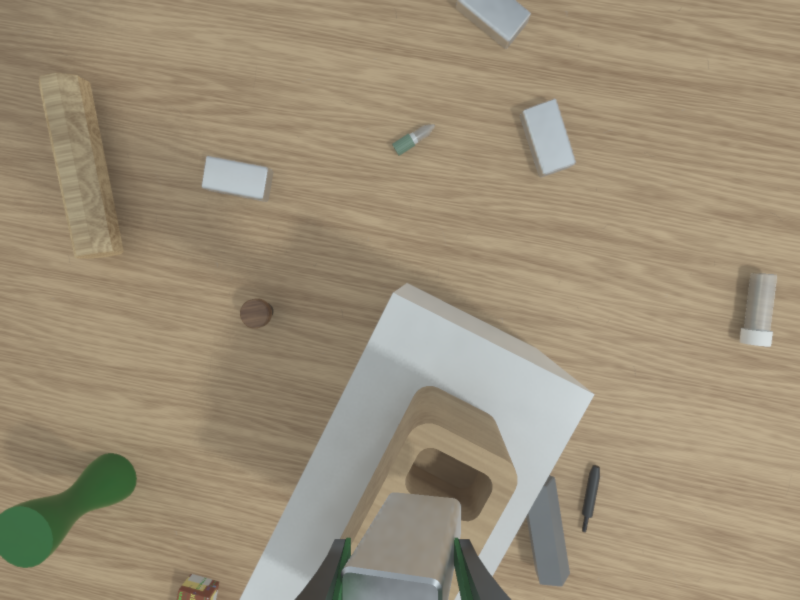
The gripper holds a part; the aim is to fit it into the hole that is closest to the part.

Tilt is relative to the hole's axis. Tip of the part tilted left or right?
Right
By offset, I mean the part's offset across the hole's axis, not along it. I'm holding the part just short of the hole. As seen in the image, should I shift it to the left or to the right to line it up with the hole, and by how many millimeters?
To the right, 9.2 mm
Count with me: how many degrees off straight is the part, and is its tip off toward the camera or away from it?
5.4 degrees, away from the camera.
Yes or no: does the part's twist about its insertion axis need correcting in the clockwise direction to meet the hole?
Yes
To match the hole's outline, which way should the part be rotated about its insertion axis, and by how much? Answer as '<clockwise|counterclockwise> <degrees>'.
clockwise 26.7
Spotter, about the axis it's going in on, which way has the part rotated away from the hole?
Counterclockwise
